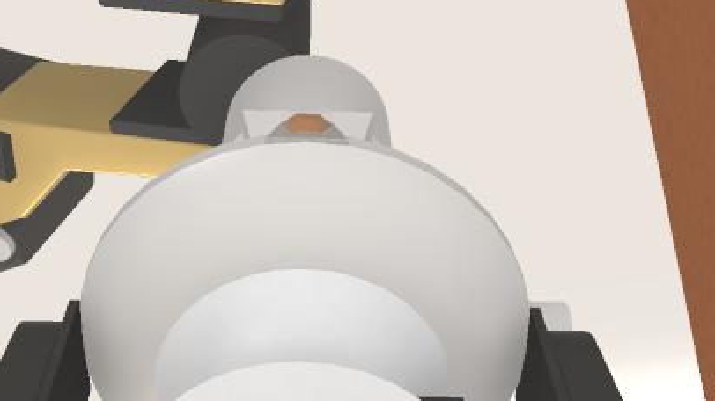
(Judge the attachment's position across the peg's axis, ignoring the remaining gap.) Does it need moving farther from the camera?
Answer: No.
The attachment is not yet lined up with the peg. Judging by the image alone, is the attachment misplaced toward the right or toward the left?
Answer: Toward the right
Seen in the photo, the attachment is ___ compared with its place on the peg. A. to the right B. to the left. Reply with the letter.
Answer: A
